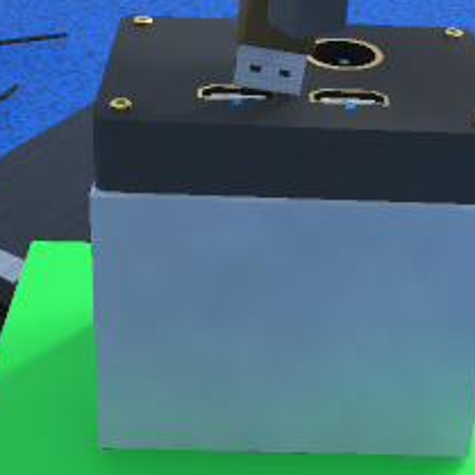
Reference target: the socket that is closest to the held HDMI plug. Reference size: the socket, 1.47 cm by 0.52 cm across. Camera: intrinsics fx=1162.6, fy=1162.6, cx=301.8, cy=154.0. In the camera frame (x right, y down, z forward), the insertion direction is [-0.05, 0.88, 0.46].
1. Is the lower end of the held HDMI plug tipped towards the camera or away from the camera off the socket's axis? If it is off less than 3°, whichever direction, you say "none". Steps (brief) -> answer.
Lower end at [264, 88]
10 mm back along its center line: [274, 41]
If it were straight, that would be at [266, 44]
The difference has a component of 4.0 px away from the camera
At about 1.87 px/mm, that's 4.0 / 1.87 = 2.1 mm
Its back end leans asin(2.1 / 10) = 12° that way, so its lower end points towards the camera
Answer: Towards
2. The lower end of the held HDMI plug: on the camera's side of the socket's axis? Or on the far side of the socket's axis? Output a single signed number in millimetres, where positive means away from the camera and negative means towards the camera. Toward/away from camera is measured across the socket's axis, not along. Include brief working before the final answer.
Lower end at [264, 88], socket at [237, 92]
Gap along the axis ≈ 1.4 mm
Pushed straight in, it lands at [264, 94]
Its miss has a component of 1.0 px towards the camera
Scale that way ≈ 2.02 px/mm
Offset = 1.0 / 2.02 = 0.5 mm
Answer: -0.5
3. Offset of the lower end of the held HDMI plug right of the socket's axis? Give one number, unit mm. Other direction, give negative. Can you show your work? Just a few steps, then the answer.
Lower end at [264, 88], socket at [237, 92]
Gap along the axis ≈ 1.4 mm
Pushed straight in, it lands at [264, 94]
Its miss has a component of 27.0 px right
Scale that way ≈ 4.81 px/mm
Offset = 27.0 / 4.81 = 5.6 mm
Answer: +5.6
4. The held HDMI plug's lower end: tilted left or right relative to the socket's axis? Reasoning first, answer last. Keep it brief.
Lower end at [264, 88]
10 mm back along its center line: [274, 41]
If it were straight, that would be at [266, 44]
The difference has a component of 7.1 px right
At about 4.89 px/mm, that's 7.1 / 4.89 = 1.5 mm
Its back end leans asin(1.5 / 10) = 9° that way, so its lower end points left
Answer: Left
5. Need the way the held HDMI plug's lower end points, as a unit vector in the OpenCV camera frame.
[-0.19, 0.95, 0.25]
